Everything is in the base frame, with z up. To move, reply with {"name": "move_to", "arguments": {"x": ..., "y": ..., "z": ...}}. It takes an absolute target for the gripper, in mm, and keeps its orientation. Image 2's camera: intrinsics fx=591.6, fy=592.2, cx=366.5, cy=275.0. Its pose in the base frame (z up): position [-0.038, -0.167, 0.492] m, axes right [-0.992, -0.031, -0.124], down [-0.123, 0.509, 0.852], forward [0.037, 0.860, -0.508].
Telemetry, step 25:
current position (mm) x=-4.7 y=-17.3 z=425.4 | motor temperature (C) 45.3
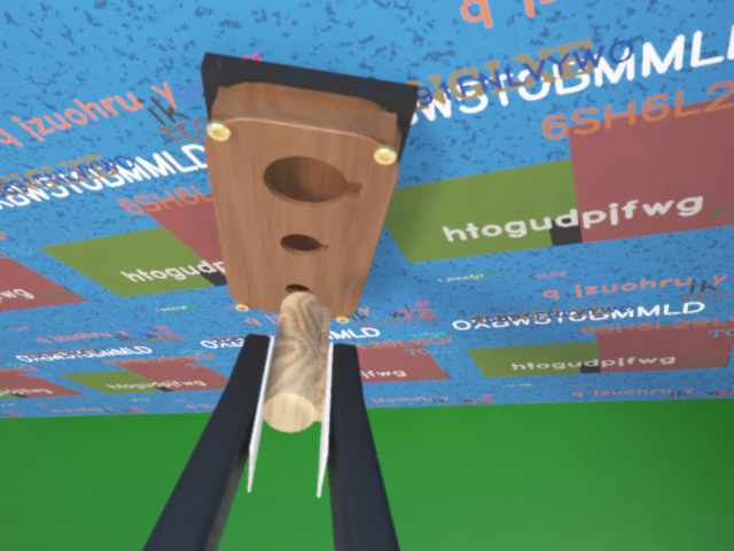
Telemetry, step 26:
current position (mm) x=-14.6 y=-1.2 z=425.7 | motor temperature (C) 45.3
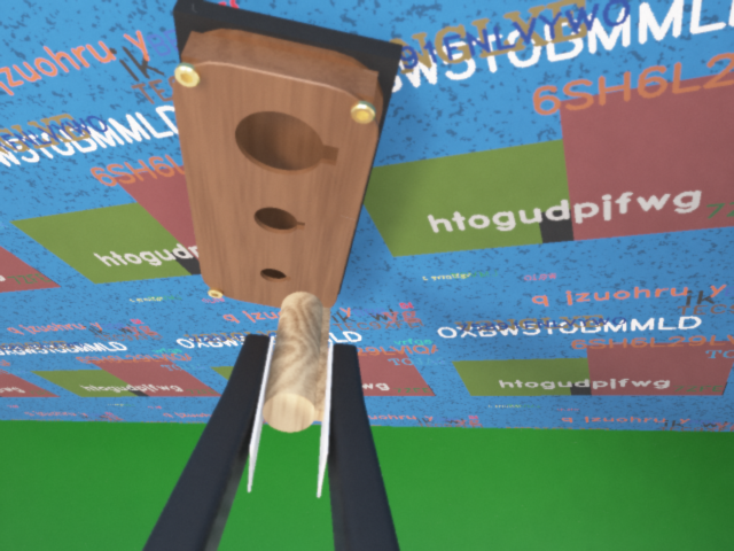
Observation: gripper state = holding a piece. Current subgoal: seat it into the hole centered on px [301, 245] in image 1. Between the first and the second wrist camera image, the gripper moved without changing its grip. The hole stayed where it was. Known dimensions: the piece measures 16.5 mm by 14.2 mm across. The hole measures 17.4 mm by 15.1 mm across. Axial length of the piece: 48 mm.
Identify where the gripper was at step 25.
x=-4.7 y=-17.3 z=425.4
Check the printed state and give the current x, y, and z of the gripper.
x=-14.6 y=-1.2 z=425.7
